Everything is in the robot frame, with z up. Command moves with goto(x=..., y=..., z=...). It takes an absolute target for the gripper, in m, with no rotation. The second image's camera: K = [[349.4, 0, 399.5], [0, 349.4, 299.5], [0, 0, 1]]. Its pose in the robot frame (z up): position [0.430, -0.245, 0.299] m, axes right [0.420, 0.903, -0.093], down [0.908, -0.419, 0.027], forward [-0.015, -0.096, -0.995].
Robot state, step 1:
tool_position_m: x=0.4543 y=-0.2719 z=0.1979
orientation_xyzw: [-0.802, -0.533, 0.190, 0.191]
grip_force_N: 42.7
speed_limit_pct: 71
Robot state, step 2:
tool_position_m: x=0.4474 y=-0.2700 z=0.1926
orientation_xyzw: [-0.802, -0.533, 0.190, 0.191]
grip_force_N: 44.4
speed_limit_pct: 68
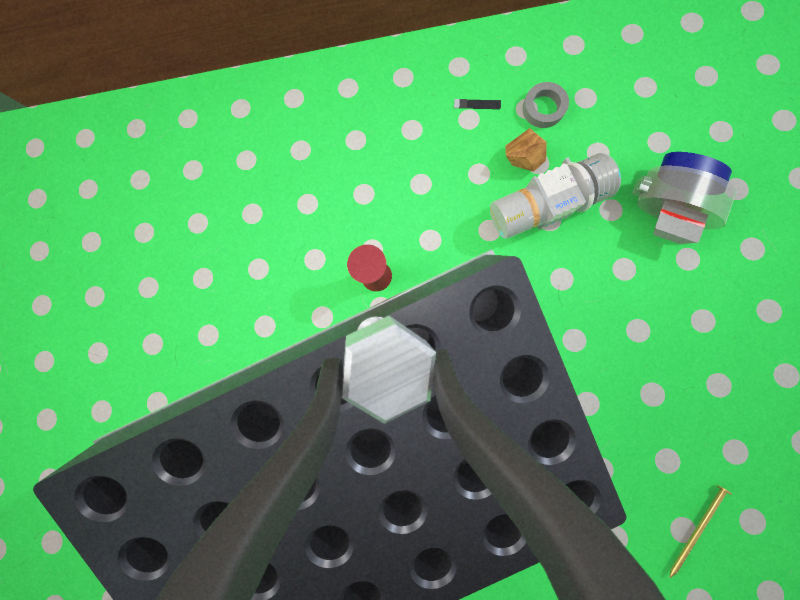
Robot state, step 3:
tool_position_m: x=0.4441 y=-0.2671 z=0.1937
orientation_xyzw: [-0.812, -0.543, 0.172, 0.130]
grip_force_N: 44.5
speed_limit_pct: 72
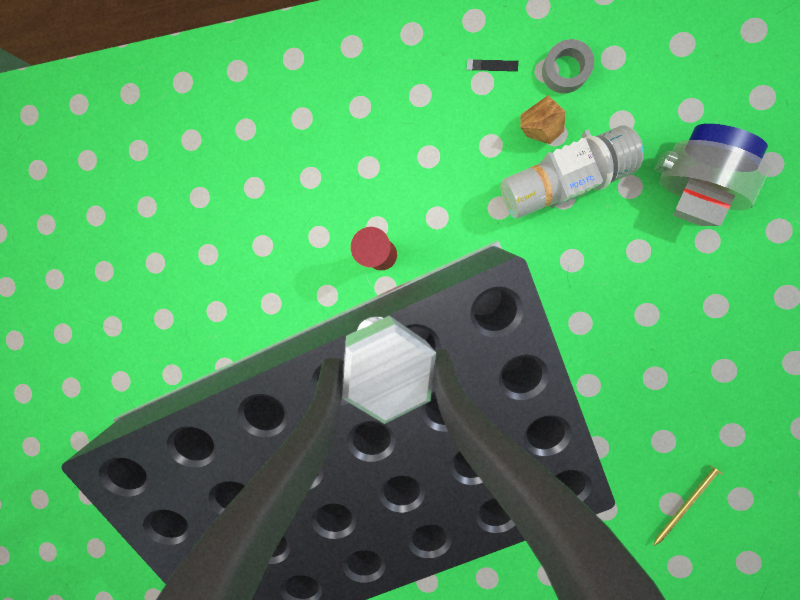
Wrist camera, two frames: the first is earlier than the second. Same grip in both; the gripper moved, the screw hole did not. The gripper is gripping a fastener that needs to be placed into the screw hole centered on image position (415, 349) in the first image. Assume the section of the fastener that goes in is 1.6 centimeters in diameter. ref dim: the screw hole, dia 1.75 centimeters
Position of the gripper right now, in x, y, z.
x=0.4441 y=-0.2671 z=0.1937
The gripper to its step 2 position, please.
goto(x=0.4474, y=-0.2700, z=0.1926)
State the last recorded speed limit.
72%
